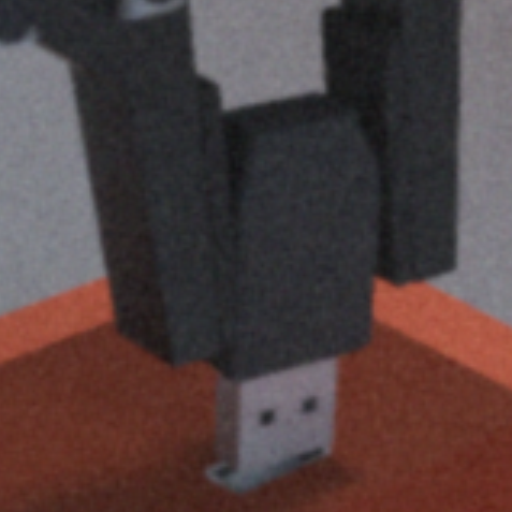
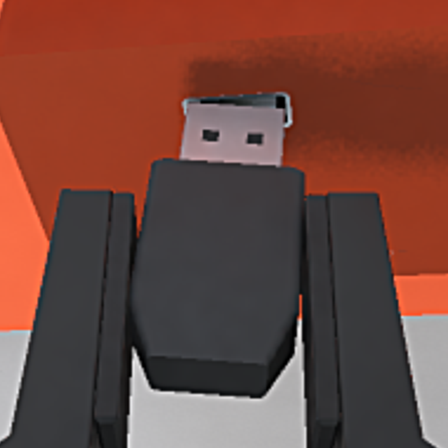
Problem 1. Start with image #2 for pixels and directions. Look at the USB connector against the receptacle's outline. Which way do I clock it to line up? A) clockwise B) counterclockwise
B
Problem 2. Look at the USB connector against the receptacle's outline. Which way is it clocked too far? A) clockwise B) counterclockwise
A
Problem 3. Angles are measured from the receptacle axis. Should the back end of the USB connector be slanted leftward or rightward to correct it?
It should be slanted rightward.
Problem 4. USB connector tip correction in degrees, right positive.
-2.4
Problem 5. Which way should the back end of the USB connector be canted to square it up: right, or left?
It should be canted right.
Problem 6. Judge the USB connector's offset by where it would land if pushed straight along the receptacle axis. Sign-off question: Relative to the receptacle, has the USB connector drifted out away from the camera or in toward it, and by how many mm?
In toward the camera, 0.7 mm
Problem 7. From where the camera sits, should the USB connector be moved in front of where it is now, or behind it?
behind
